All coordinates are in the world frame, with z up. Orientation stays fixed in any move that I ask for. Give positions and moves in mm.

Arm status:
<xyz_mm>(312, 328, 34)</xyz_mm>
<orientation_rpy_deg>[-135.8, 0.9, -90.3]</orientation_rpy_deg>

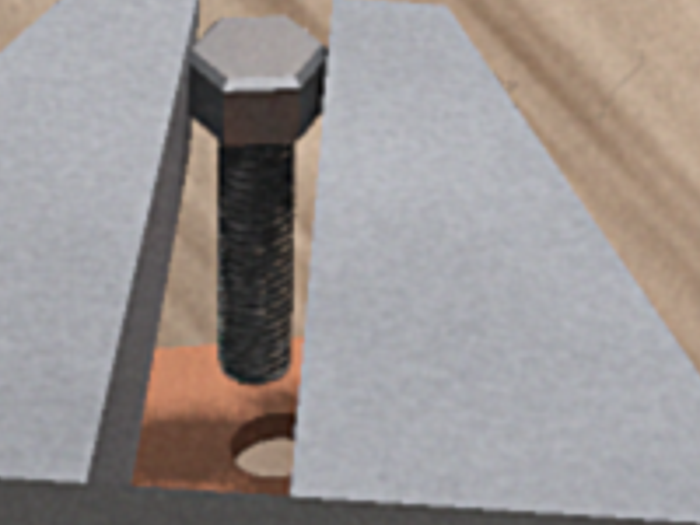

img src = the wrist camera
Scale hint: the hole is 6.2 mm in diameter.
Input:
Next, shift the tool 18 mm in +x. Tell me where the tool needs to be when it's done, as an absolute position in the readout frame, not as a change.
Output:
(330, 328, 34)
